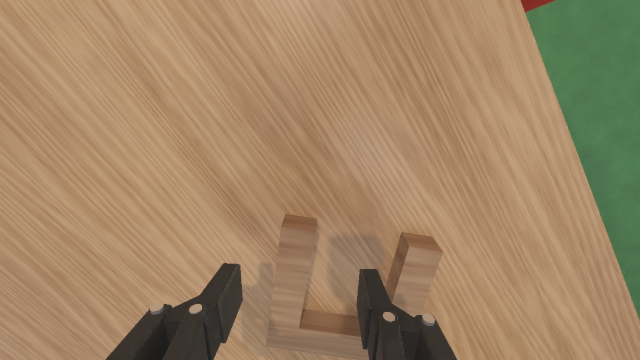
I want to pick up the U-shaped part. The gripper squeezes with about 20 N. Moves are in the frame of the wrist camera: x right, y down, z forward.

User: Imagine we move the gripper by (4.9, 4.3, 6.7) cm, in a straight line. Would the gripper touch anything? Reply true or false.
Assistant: true

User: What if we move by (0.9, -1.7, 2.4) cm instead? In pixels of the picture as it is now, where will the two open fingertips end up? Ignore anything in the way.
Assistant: (268, 238) and (367, 242)

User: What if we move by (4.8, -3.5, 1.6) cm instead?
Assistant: (332, 210) and (436, 214)

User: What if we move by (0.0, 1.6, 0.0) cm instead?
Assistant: (241, 312) and (357, 317)
